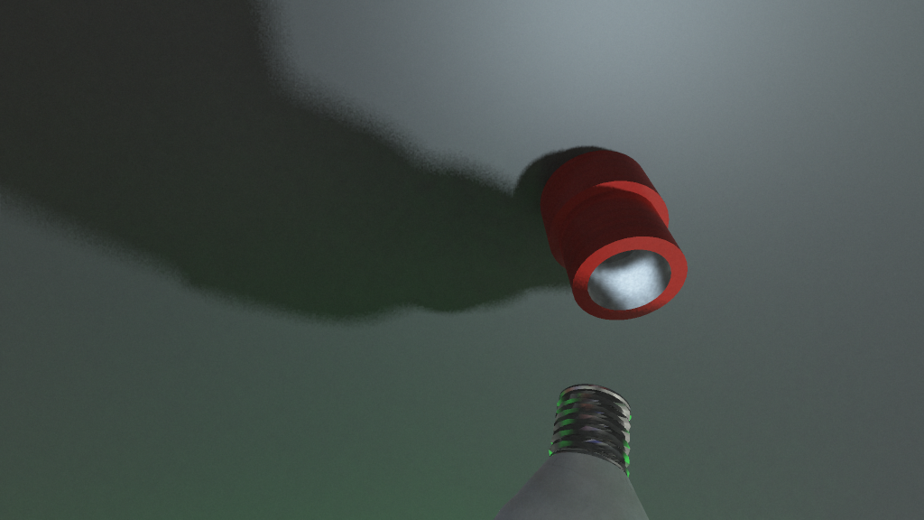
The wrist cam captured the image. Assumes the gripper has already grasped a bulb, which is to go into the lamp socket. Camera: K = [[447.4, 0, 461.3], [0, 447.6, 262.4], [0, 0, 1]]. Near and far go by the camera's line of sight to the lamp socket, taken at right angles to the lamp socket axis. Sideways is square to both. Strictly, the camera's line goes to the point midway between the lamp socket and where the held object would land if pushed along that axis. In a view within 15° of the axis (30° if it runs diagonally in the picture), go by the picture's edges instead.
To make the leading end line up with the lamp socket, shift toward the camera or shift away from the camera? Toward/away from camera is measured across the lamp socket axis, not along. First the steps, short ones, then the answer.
Leading end at (594, 403), lamp socket at (628, 281)
Gap along the axis ≈ 10.1 mm
Pushed straight in, it lands at (583, 361)
Its miss has a component of 64.8 px away from the camera
Scale that way ≈ 3.36 px/mm
Offset = 64.8 / 3.36 = 19.3 mm
Answer: toward
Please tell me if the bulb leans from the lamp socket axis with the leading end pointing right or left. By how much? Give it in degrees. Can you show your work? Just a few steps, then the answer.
Leading end at (594, 403)
20 mm back along its center line: (582, 509)
If it were straight, that would be at (622, 512)
The difference has a component of 37.8 px left
At about 6.21 px/mm, that's 37.8 / 6.21 = 6.1 mm
Its back end leans asin(6.1 / 20) = 18° that way, so its leading end points right
Answer: right, 18°
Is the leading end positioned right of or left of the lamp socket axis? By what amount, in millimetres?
left, 13.0 mm
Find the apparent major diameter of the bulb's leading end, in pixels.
72 px
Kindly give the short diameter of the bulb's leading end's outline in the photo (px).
37 px
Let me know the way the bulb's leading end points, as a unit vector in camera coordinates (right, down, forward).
[0.30, -0.66, 0.69]
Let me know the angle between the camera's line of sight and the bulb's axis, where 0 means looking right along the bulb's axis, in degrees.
58°
